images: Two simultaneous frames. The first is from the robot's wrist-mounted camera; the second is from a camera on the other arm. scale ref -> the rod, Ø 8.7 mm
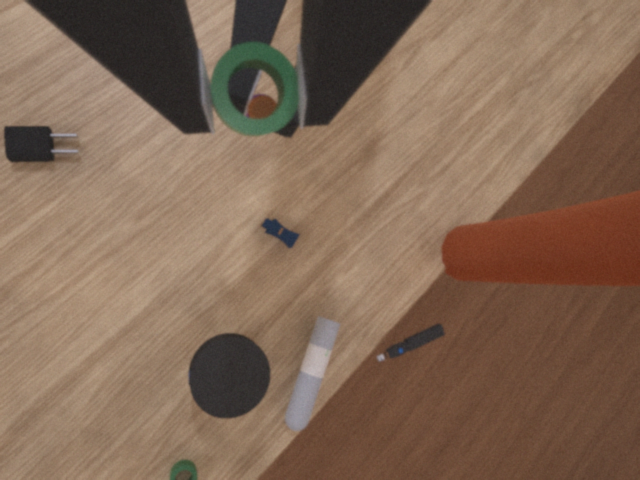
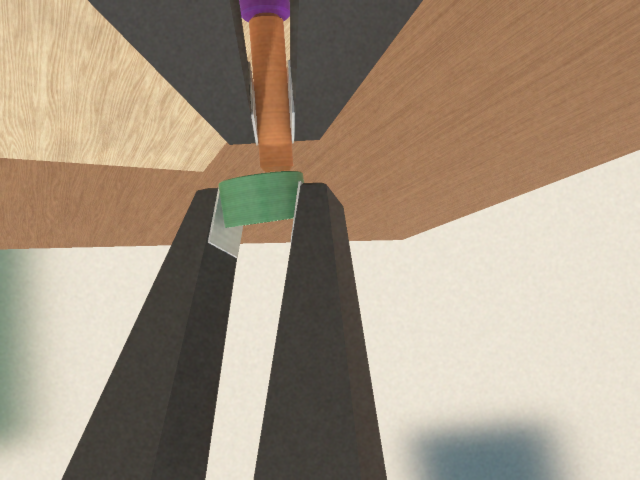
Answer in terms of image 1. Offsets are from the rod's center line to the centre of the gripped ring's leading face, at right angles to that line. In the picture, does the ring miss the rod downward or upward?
It misses upward in the picture.
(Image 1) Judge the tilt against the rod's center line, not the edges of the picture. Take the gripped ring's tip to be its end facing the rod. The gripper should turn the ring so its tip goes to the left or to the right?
So the tip goes to the right.
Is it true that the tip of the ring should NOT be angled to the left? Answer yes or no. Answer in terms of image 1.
yes
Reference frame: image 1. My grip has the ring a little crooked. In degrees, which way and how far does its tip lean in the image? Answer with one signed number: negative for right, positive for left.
6.2°
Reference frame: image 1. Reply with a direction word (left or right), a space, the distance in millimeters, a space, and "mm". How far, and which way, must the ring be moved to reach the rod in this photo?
right 2.9 mm
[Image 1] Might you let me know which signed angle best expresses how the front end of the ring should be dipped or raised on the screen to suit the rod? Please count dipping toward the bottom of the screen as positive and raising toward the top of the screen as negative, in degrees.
-4.2°
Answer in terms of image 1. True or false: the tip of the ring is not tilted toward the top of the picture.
True
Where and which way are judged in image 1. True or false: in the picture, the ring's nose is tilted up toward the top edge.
False
